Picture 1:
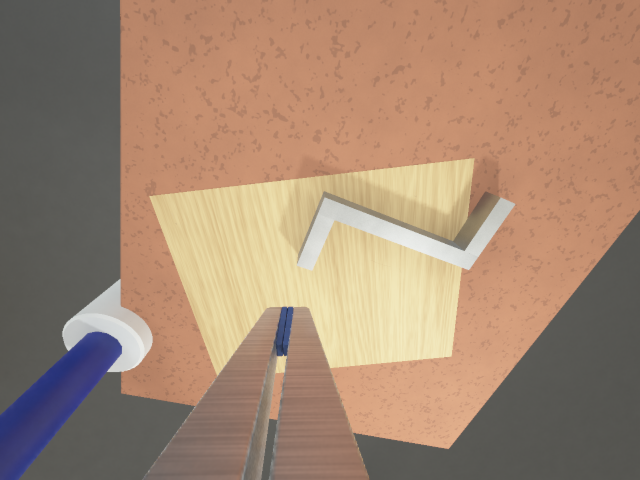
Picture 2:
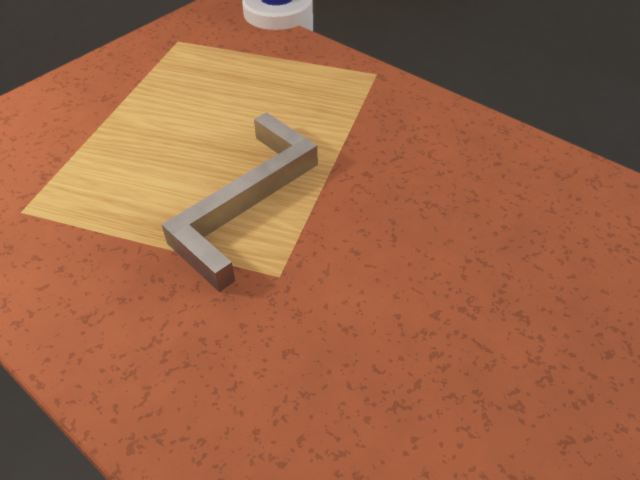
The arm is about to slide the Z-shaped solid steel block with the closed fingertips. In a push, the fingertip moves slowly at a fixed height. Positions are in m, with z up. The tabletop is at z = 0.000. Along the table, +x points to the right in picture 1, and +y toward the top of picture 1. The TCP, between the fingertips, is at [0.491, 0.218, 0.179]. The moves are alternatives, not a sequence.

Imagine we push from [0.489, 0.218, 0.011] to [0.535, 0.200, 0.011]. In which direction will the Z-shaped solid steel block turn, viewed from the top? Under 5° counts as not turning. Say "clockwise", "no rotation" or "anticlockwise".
no rotation

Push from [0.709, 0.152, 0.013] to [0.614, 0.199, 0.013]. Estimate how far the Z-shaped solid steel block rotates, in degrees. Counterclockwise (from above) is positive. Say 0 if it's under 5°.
12

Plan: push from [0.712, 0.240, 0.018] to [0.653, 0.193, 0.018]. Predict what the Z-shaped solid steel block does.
It slides, and turns clockwise by about 10° (seen from above).

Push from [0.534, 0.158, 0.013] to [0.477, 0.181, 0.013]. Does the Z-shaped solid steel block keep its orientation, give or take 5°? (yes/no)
no

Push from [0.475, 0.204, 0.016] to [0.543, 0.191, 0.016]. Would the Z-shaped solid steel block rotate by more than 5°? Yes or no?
No

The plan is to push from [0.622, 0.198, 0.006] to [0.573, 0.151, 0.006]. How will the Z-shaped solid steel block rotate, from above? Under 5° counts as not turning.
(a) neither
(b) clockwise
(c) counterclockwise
b

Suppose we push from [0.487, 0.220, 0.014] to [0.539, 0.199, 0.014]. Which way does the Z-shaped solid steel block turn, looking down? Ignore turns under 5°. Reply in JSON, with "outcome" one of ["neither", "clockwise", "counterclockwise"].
{"outcome": "neither"}

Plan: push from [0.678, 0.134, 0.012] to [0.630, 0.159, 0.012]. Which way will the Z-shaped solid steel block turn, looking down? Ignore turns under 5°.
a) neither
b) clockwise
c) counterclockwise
a

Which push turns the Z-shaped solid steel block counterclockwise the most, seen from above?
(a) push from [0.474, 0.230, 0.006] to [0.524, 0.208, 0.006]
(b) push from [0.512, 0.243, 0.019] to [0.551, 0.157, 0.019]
(b)

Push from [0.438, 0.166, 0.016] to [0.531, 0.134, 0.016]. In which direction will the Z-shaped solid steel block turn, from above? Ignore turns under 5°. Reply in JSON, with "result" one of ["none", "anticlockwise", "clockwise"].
{"result": "anticlockwise"}
